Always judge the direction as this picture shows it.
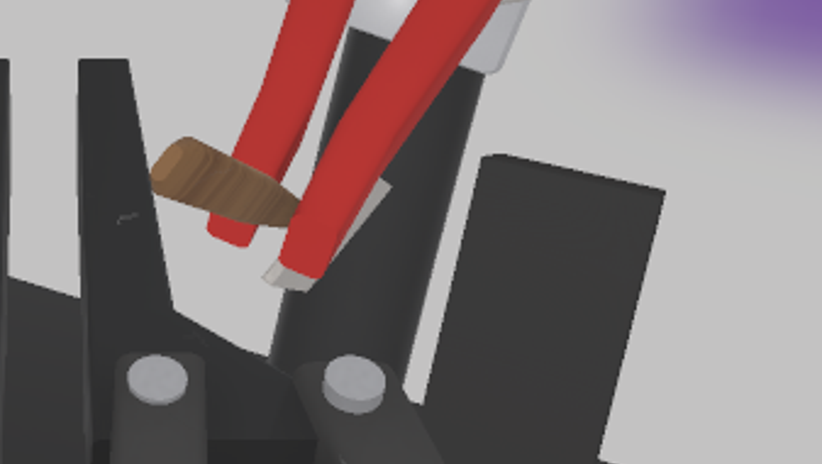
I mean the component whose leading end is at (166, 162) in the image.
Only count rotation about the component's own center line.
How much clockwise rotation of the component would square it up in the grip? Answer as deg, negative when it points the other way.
-16.0
